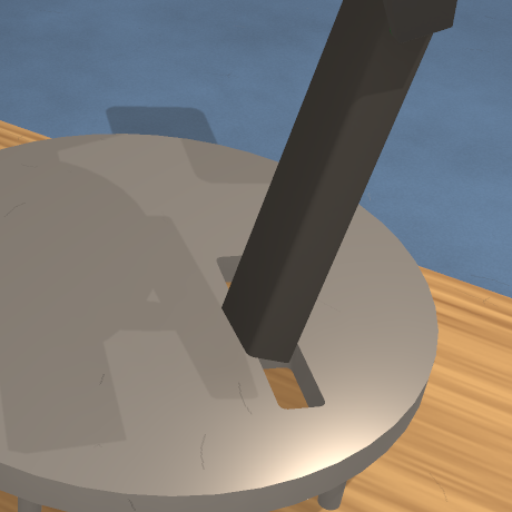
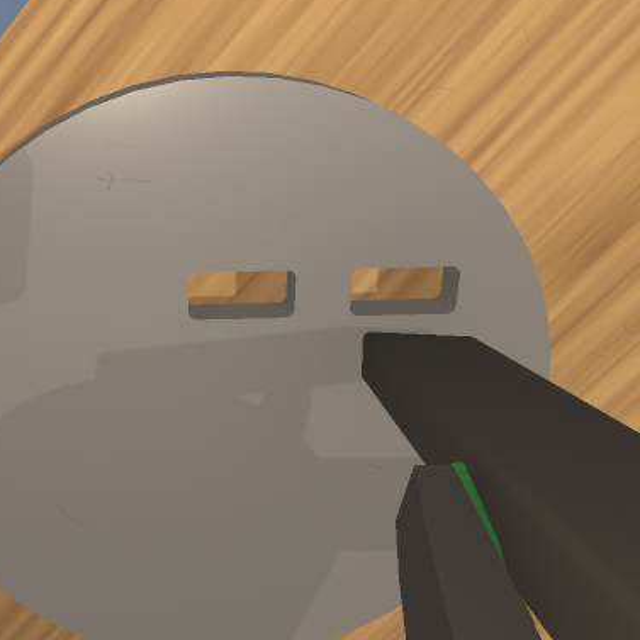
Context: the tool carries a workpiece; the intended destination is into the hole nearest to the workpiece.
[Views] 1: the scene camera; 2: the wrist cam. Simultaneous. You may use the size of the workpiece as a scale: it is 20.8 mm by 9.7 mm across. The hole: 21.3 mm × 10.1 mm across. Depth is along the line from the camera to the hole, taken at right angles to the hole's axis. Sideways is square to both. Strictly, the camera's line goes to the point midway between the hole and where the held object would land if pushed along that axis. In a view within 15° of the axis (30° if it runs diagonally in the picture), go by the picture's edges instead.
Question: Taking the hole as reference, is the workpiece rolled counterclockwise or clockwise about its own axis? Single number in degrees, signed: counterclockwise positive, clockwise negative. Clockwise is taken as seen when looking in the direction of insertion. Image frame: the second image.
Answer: -2

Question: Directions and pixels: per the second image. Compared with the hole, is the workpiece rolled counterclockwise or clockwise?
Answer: Clockwise

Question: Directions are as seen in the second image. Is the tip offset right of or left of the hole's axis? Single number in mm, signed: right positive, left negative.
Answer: -6.4

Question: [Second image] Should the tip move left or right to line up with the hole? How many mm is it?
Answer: Right, 6.4 mm

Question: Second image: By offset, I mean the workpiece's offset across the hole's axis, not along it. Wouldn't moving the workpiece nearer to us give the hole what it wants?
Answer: Yes

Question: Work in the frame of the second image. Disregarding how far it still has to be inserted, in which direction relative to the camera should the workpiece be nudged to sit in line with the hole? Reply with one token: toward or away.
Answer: toward

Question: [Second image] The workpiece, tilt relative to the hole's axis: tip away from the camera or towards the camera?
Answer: Away

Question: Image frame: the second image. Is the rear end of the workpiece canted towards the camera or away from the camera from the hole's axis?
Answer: Towards
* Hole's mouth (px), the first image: [288, 373]
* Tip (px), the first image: [254, 333]
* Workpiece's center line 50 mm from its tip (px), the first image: [348, 108]
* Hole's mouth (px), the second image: [404, 291]
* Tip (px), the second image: [419, 359]
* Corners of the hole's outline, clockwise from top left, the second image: [352, 268], [460, 266], [455, 313], [349, 316]
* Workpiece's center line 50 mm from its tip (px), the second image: [504, 432]
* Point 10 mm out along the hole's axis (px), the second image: [423, 311]
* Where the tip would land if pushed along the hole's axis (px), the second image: [397, 333]
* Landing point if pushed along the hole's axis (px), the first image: [246, 375]
